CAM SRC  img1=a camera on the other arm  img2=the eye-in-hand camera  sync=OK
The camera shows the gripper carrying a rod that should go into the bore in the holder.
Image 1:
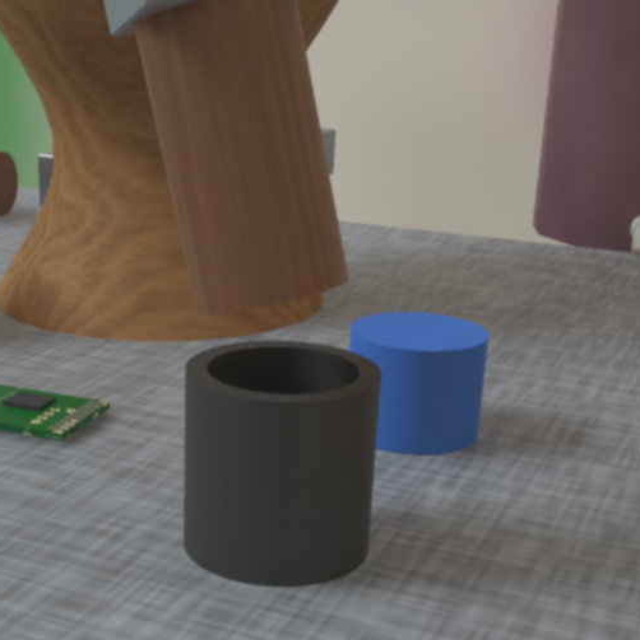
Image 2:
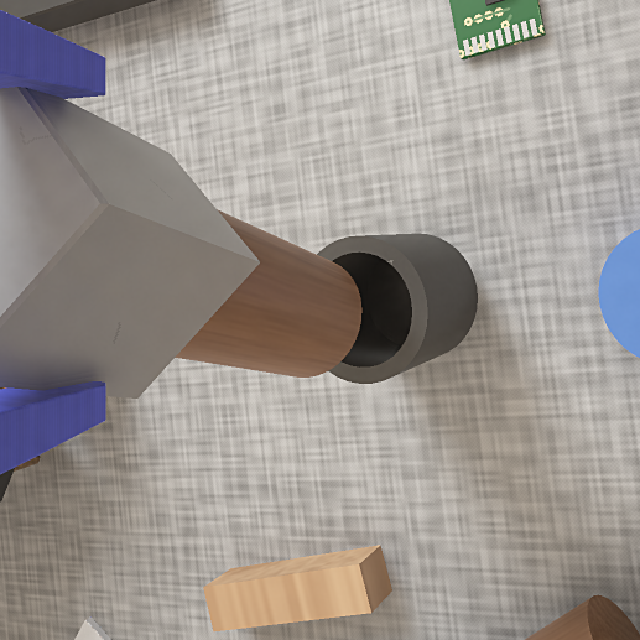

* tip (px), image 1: (272,294)
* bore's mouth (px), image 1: (282,369)
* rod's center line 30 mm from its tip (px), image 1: (229,85)
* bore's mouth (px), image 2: (359,309)
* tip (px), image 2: (308,316)
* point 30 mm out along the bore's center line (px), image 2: (273,329)
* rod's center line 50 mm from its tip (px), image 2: (106,255)
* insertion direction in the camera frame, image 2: [0.38, 0.00, 0.93]
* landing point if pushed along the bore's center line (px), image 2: (341,309)
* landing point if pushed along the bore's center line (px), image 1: (269,376)
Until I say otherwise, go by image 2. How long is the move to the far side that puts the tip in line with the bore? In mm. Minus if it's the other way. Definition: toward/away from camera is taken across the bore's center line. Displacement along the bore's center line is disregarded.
-4
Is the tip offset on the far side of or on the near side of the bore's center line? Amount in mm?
far side, 4 mm
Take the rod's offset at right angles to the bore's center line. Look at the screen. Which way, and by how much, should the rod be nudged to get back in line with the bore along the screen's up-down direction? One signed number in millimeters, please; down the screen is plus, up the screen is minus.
+1 mm
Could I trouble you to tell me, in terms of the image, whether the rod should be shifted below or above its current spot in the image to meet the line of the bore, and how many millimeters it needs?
Below, 1 mm
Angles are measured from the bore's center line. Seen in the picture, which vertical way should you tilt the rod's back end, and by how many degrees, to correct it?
Down, 15.5°
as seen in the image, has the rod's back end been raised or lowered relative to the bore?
it's been raised.
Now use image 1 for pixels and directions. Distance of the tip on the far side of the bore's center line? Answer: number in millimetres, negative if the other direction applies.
-4
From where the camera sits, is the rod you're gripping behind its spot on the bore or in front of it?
In front
